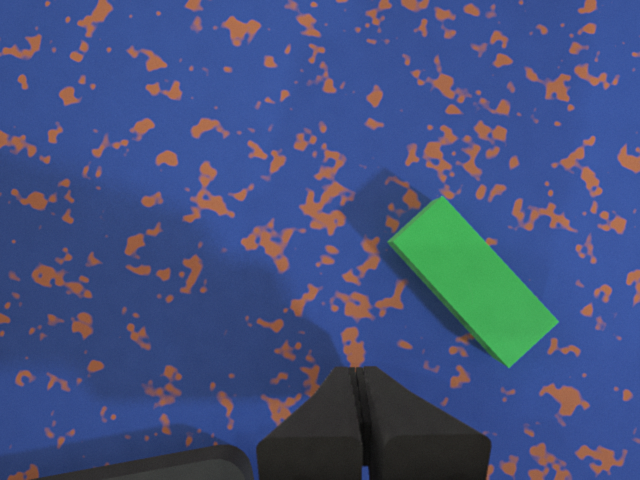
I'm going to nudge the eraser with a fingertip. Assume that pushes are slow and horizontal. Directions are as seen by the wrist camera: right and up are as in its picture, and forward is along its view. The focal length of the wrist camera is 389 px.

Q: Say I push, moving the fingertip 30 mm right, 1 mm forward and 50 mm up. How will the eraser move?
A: It slides, and turns clockwise by about 35° (seen from above).

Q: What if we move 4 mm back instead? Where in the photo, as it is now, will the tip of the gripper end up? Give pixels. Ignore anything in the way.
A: (356, 390)
